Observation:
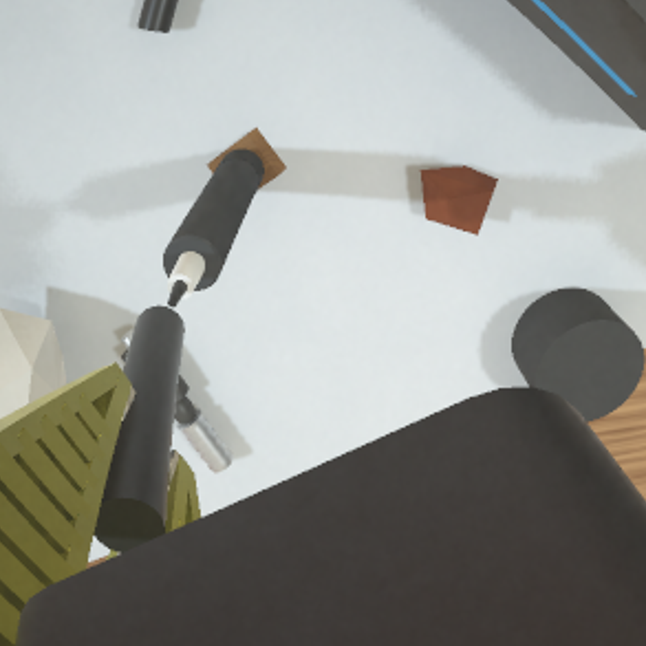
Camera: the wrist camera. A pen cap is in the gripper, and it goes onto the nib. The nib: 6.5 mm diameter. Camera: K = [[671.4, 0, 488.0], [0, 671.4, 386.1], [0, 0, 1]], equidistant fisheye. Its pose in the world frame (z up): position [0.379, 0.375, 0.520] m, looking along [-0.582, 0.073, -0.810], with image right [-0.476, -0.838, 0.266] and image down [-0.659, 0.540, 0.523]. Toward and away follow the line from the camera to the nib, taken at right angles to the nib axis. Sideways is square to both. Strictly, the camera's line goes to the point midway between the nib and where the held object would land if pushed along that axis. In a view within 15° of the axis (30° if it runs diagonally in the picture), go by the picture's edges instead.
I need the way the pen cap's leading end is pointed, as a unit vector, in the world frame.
[0.04, 0.04, -1.00]

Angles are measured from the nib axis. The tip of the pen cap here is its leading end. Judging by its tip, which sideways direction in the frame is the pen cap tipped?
Left

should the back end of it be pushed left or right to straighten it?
left

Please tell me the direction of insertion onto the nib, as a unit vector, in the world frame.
[0.00, -0.13, -0.99]

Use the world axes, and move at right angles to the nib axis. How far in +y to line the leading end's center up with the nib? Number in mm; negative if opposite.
-1.5

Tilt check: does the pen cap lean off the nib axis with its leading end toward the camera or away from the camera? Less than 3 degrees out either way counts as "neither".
Away

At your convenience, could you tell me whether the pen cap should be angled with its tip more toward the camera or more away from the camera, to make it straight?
Toward

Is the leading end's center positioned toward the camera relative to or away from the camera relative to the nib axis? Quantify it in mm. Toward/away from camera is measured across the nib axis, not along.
Away, 1.7 mm

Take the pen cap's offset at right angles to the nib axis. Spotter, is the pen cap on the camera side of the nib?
No

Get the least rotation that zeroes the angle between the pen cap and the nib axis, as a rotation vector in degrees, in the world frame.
[-10, 3, 0]

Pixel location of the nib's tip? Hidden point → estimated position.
(172, 303)

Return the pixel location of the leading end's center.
(160, 328)

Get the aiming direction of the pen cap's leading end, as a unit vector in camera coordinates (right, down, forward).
[-0.32, -0.53, 0.79]

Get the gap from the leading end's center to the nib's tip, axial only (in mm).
7.2 mm

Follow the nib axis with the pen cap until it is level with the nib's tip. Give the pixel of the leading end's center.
(168, 309)
